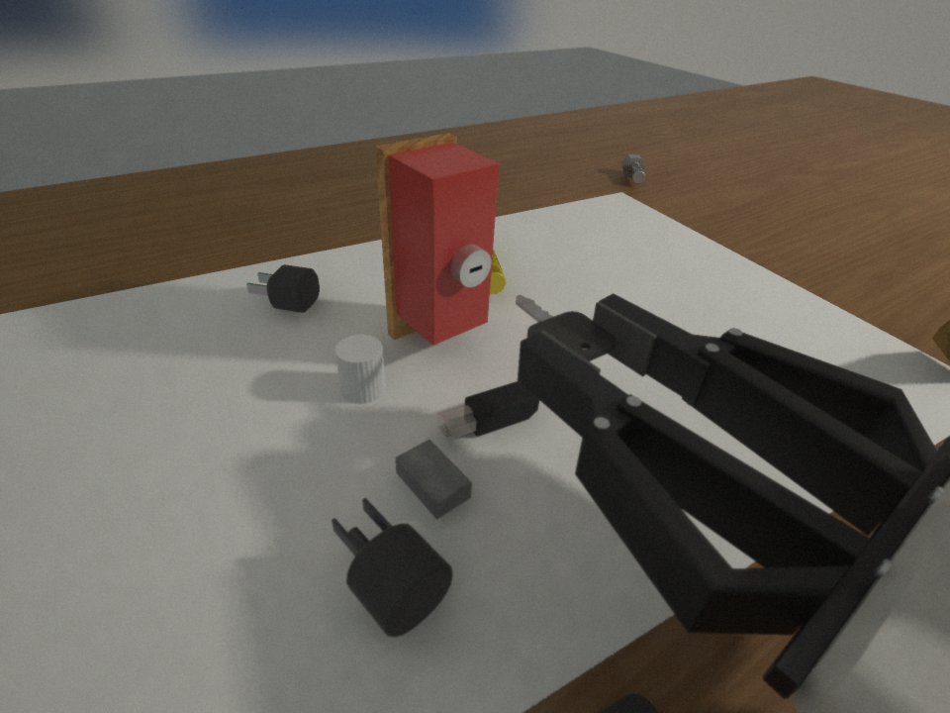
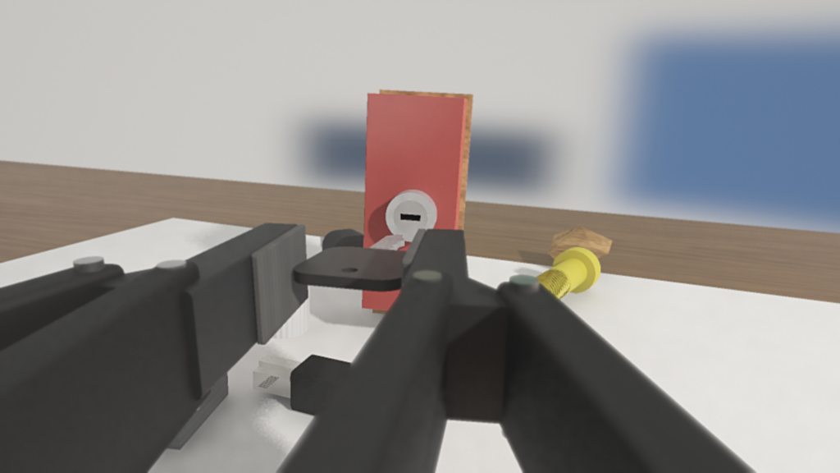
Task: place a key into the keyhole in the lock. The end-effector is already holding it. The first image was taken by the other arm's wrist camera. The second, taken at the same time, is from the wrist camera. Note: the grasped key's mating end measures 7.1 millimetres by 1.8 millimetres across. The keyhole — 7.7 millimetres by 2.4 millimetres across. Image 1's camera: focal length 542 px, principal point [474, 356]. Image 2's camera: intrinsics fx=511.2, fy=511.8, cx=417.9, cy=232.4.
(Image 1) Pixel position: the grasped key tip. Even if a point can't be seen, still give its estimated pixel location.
[518, 297]
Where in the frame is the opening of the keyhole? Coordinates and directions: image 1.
[475, 269]
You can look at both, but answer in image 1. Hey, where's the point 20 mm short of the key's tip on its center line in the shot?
[546, 318]
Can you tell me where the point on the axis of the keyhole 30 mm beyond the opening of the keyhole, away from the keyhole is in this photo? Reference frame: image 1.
[518, 297]
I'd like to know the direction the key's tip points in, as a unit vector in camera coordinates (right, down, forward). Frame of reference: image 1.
[-0.53, -0.53, 0.67]
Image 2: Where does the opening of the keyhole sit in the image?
[410, 217]
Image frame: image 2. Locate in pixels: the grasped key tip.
[399, 237]
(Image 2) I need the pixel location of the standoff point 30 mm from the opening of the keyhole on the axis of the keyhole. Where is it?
[397, 236]
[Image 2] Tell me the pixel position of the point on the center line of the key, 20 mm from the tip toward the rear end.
[380, 252]
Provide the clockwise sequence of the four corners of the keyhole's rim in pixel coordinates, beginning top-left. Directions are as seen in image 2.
[400, 213], [420, 215], [420, 221], [400, 219]
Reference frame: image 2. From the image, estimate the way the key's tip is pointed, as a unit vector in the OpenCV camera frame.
[0.24, -0.20, 0.95]
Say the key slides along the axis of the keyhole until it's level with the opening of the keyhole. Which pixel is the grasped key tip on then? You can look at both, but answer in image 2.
[412, 218]
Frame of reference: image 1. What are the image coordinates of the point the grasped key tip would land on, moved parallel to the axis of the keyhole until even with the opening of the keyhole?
[476, 269]
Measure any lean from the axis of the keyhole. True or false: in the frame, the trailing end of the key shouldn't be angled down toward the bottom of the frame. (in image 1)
True
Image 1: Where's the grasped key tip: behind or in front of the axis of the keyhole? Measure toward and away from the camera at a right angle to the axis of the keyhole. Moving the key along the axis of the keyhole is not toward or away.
Behind
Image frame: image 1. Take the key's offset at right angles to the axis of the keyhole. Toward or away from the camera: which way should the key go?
Toward the camera
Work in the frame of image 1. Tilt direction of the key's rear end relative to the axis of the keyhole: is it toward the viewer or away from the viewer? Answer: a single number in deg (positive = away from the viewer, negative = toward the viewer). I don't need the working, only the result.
-6
